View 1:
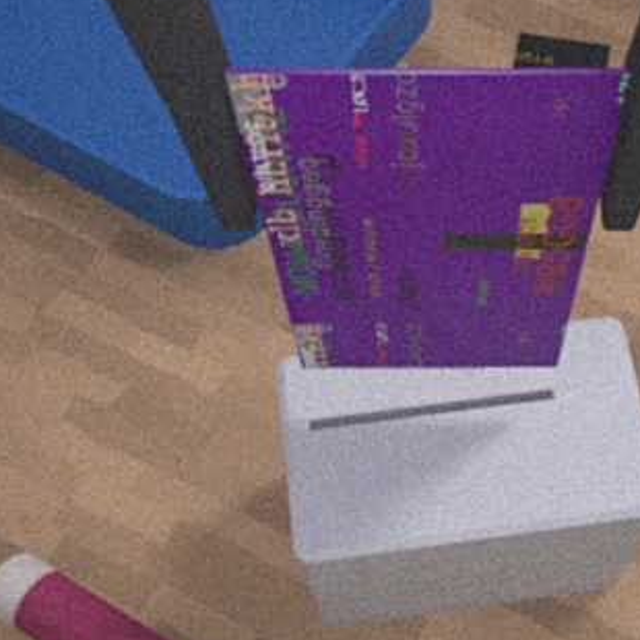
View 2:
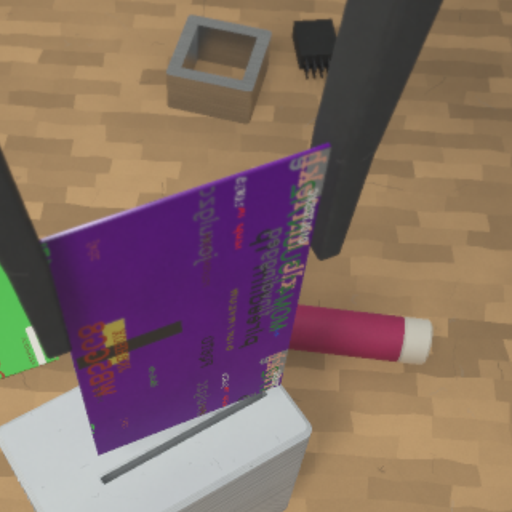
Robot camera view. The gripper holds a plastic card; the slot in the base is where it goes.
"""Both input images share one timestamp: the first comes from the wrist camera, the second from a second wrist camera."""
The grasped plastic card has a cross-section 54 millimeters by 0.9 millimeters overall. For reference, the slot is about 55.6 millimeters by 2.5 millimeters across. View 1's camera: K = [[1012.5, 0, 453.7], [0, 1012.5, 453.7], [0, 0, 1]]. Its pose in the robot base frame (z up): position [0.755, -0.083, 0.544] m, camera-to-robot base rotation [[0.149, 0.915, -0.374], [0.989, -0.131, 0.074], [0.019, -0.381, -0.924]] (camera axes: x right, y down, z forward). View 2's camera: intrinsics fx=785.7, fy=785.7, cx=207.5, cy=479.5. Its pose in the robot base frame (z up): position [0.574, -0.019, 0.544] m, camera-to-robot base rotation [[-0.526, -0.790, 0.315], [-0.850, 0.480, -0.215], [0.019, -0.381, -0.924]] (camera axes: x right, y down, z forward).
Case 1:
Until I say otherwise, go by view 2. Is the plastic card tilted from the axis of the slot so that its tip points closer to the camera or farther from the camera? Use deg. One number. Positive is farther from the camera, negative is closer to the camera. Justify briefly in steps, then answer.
If it were straight, the plastic card would be seen about 27° from end-on
It's seen about 27° from end-on
Its rear end leans 27 - 27 = 0°
Final answer: 0

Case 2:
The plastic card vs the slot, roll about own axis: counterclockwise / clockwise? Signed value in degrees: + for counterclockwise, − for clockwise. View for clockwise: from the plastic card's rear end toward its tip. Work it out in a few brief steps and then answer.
Across its tip, its midline runs from (102, 452) to (275, 385)
Matched to the slot, that would run from (108, 463) to (269, 376)
So it's rolled about 8° clockwise
Final answer: -8

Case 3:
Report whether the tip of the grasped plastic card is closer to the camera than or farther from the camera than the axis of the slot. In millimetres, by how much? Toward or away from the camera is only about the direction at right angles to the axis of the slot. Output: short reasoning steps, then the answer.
View 2: tip at (190, 418), slot at (186, 434)
View 1: tip at (430, 366), slot at (432, 408)
Let g be the gap along the axis, d the offset away from view 2's camera, and s the offset to the right in view 2
s ≈ 1.4 mm
In view 2 it looks 4.3 mm out along the axis: 0.43 g + 0.9 d - 0.01 s = 4.3
In view 1 it looks 8.8 mm out along the axis: 0.42 g - 0.84 d + 0.35 s = 8.8
Solving: g = 15.0 mm, d = -2.4 mm
Final answer: Closer, 2.4 mm
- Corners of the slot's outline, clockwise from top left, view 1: (307, 419), (552, 387), (554, 397), (308, 429)
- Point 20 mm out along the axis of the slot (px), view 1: (431, 367)
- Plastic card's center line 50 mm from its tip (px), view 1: (429, 228)
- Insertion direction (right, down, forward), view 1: [-0.02, 0.38, 0.92]
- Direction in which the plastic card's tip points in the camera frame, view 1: [-0.02, 0.38, 0.92]
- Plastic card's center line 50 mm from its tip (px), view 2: (190, 312)
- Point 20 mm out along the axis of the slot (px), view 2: (185, 402)
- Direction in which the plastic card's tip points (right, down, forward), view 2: [-0.02, 0.38, 0.92]
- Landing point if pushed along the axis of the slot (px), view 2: (190, 442)
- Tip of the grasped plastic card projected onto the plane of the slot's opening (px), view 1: (430, 397)

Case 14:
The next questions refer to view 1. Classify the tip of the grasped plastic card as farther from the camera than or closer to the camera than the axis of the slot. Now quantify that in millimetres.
Farther, 2.7 mm

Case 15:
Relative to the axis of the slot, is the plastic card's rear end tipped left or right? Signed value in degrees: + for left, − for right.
0

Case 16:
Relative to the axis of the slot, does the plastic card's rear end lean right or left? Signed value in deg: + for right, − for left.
0
